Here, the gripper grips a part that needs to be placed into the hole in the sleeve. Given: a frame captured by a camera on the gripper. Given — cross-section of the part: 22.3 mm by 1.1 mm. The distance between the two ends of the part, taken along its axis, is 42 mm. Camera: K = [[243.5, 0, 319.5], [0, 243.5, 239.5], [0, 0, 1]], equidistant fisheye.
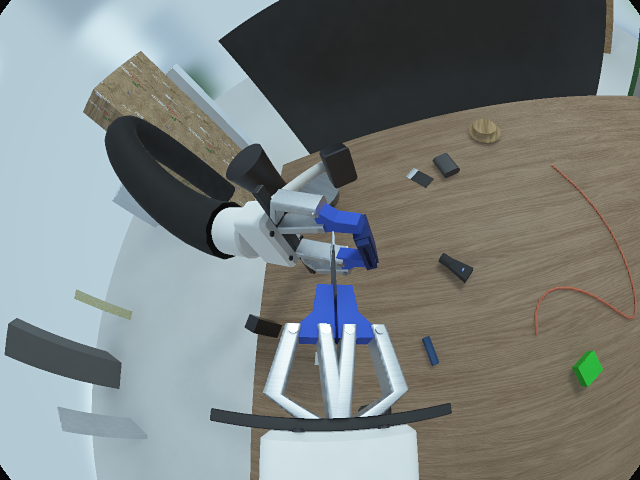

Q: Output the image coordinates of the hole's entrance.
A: (368, 258)
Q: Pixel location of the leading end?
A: (331, 243)
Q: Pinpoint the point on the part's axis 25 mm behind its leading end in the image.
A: (333, 277)
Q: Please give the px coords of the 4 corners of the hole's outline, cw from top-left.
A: (362, 248), (365, 247), (373, 266), (370, 267)
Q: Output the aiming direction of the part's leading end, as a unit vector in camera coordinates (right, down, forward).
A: [0.00, -0.75, 0.67]
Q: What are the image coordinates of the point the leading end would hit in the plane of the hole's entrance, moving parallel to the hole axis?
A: (331, 243)
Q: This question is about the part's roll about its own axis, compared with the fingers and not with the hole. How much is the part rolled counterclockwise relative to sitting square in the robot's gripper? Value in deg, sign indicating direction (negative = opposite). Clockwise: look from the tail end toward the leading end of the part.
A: +3
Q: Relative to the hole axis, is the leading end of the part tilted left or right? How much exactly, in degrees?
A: 0 deg
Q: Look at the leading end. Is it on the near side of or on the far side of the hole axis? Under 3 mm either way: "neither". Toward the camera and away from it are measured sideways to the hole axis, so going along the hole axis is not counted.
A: near side
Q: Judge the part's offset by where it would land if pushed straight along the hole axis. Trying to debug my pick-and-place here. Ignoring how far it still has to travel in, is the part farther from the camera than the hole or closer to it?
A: Closer
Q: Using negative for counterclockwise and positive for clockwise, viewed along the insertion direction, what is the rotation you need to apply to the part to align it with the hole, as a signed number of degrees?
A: -23°
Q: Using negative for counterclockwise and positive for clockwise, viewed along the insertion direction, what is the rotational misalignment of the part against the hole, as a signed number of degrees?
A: +23°
